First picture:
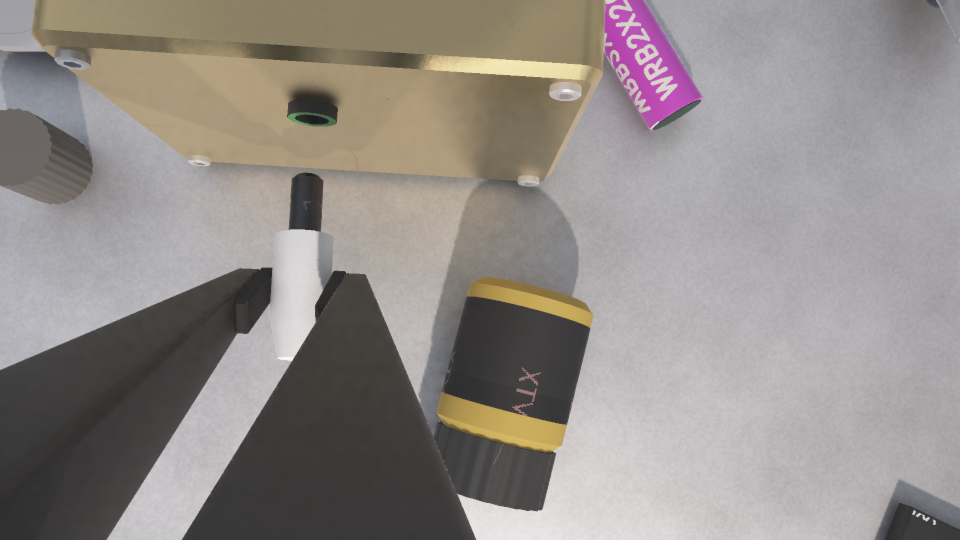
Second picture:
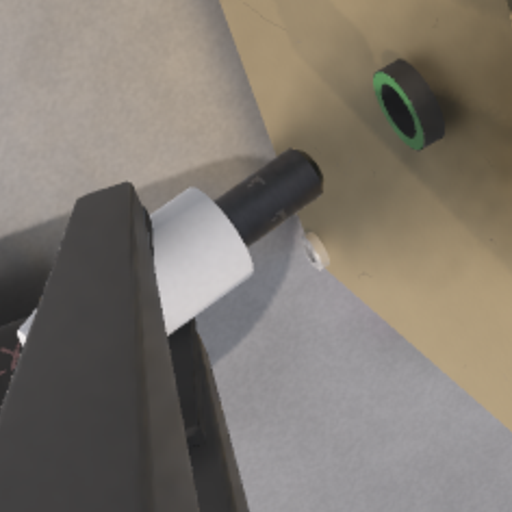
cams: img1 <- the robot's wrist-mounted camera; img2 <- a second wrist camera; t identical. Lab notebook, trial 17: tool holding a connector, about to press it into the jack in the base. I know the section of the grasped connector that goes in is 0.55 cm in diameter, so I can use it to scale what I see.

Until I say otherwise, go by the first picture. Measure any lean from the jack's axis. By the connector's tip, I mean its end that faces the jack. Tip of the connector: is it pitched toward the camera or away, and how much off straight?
Away, 6°
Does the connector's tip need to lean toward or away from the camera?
It needs to lean toward the camera.
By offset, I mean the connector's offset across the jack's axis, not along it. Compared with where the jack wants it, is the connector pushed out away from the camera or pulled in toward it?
Pulled in
